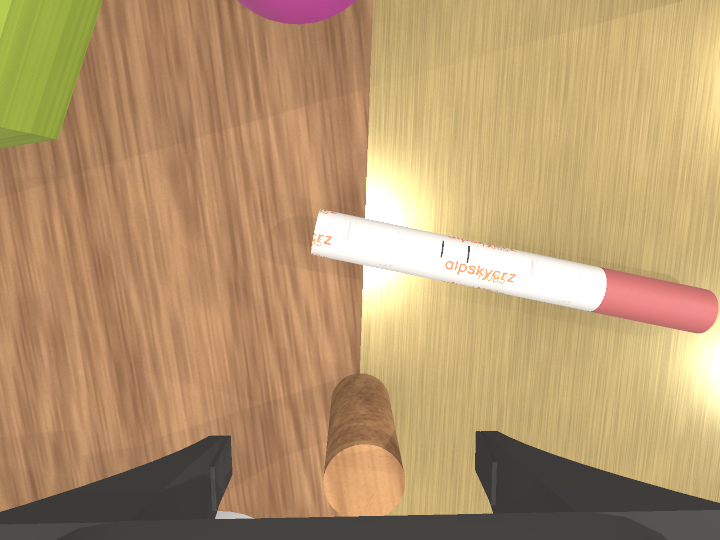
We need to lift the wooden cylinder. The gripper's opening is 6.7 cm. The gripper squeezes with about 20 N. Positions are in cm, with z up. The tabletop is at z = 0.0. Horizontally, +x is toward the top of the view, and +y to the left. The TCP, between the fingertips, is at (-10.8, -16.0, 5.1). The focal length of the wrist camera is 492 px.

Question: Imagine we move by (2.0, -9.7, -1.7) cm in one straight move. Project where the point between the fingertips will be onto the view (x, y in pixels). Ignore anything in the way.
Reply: (668, 361)

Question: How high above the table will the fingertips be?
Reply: 3.4 cm

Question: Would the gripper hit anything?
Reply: Yes.
